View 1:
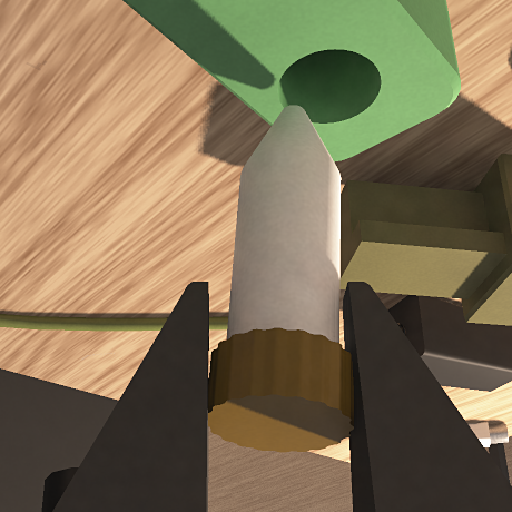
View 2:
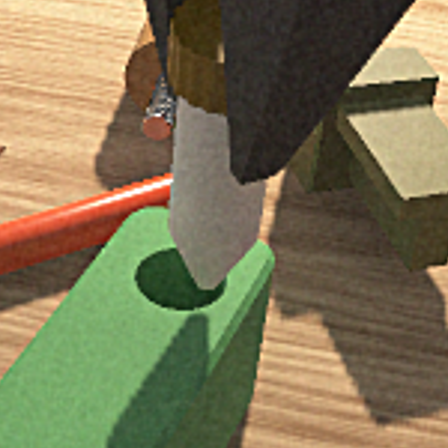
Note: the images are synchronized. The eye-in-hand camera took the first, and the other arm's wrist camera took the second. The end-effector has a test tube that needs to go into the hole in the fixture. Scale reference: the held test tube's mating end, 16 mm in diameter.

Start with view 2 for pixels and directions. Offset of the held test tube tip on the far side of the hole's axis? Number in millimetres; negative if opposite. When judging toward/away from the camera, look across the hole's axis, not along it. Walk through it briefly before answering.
View 2: tip at (206, 281), hole at (180, 278)
View 1: tip at (293, 113), hole at (329, 88)
Let g be the gap along the axis, d the offset away from view 2's camera, and s the offset to the right in view 2
s ≈ 4.8 mm
In view 2 it looks -0.3 mm out along the axis: 0.74 g + 0.68 d - 0.01 s = -0.3
In view 1 it looks -6.2 mm across the axis (right is positive): 0.77 d - 0.63 s = -6.2
Solving: g = 3.4 mm, d = -4.1 mm
Answer: -4.1
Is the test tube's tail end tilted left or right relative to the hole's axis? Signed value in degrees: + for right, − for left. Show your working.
Tip at (206, 281)
30 mm back along its center line: (222, 158)
If it were straight, that would be at (220, 148)
The difference has a component of 2.1 px right
At about 6.09 px/mm, that's 2.1 / 6.09 = 0.3 mm
Its tail end leans asin(0.3 / 30) = 1° that way, so its tip points left
Answer: +1
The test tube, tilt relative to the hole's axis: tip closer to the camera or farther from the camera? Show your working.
Tip at (206, 281)
30 mm back along its center line: (222, 158)
If it were straight, that would be at (220, 148)
The difference has a component of 9.1 px closer to the camera
At about 3.61 px/mm, that's 9.1 / 3.61 = 2.5 mm
Its tail end leans asin(2.5 / 30) = 5° that way, so its tip points farther from the camera
Answer: Farther
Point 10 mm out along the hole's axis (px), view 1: (332, 135)
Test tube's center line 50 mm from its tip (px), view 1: (280, 383)
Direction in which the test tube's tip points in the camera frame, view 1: [0.08, -0.87, 0.48]
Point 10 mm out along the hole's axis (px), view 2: (184, 237)
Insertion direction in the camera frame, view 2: [-0.03, 0.79, 0.61]
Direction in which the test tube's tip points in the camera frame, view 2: [-0.03, 0.73, 0.68]
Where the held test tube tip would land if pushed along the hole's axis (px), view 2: (205, 295)
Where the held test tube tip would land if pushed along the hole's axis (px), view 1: (292, 97)
